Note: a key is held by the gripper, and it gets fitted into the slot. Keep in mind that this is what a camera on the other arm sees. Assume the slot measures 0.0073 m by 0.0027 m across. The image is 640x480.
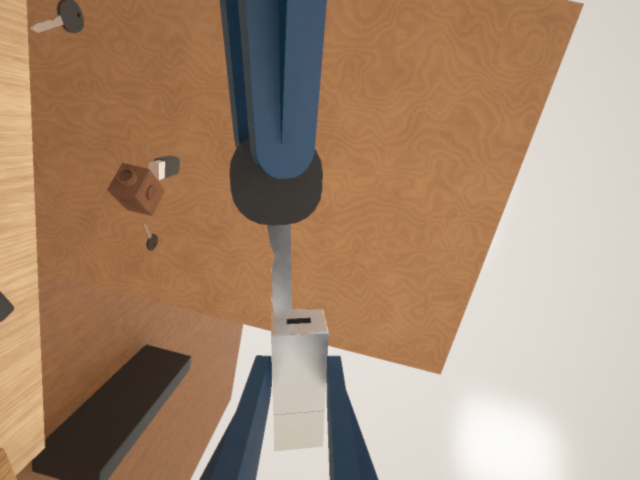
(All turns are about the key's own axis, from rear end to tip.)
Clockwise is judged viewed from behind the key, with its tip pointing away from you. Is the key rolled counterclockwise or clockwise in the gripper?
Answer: Clockwise
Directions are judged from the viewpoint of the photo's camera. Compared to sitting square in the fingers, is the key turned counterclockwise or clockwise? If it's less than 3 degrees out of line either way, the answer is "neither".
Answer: Clockwise
